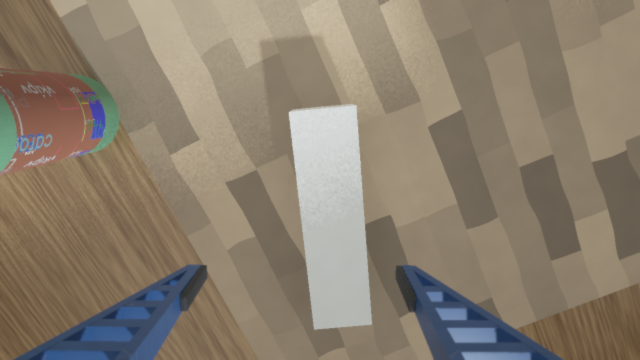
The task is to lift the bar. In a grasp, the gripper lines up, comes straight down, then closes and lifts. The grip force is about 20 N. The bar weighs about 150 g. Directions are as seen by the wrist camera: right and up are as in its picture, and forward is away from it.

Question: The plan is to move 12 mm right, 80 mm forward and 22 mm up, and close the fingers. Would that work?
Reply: No.
